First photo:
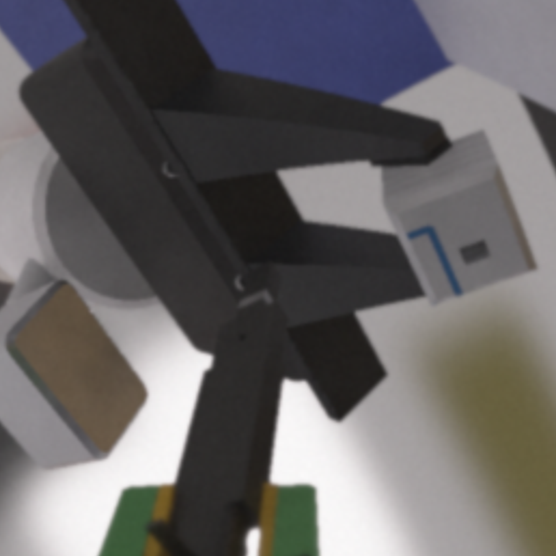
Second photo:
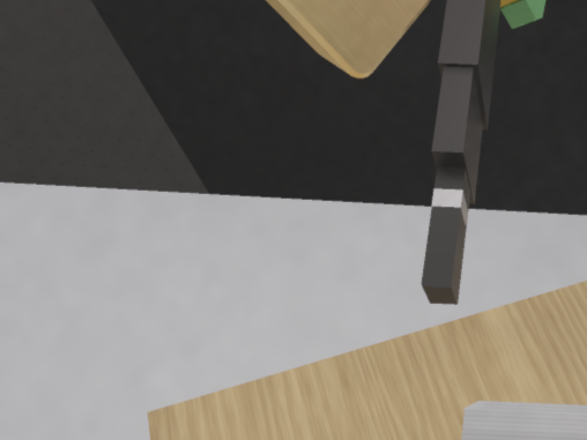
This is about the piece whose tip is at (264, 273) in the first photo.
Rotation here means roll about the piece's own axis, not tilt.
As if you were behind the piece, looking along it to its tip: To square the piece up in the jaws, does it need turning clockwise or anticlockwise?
clockwise
